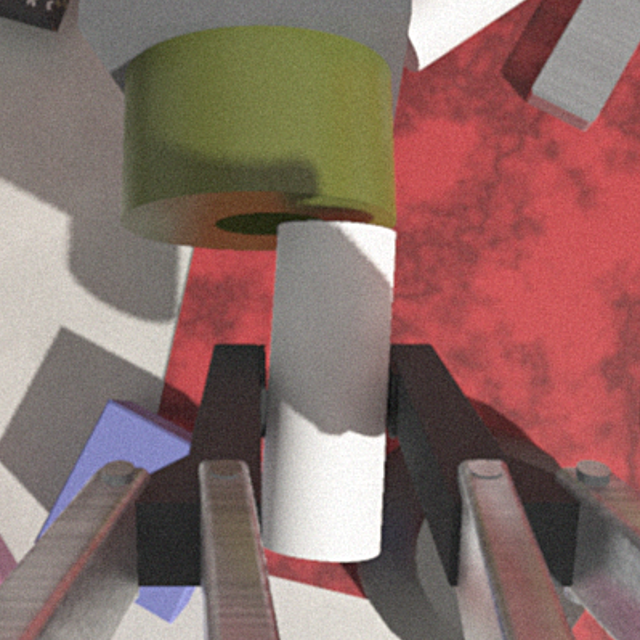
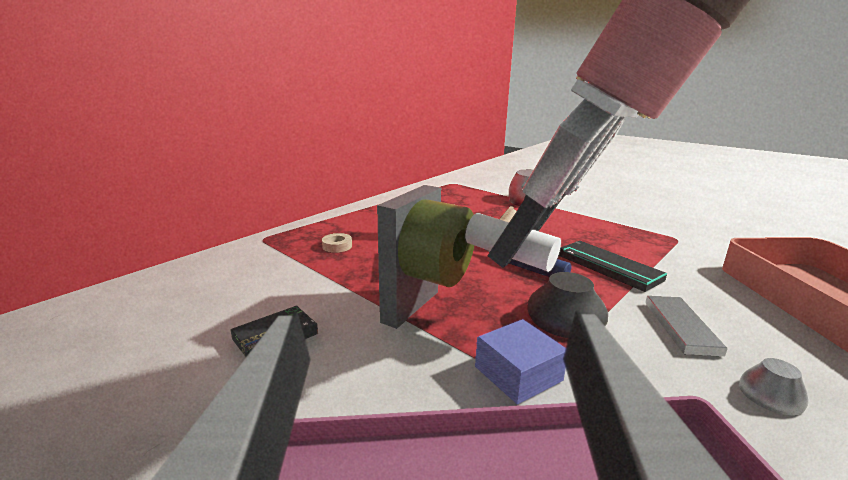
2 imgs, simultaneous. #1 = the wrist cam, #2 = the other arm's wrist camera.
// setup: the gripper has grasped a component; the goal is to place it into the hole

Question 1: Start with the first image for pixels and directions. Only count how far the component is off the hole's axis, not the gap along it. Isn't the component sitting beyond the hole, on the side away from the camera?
No
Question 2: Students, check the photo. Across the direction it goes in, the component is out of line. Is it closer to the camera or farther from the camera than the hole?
Closer
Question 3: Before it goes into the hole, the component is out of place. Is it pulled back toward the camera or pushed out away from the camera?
Pulled back
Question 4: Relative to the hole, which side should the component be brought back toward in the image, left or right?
Left
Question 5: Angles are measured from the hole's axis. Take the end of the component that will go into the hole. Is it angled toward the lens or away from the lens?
Toward the lens
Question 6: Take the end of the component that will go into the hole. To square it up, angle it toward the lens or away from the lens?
Away from the lens
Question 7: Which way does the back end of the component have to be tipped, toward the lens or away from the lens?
Toward the lens
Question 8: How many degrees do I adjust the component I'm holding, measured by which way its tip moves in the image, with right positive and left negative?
-4°
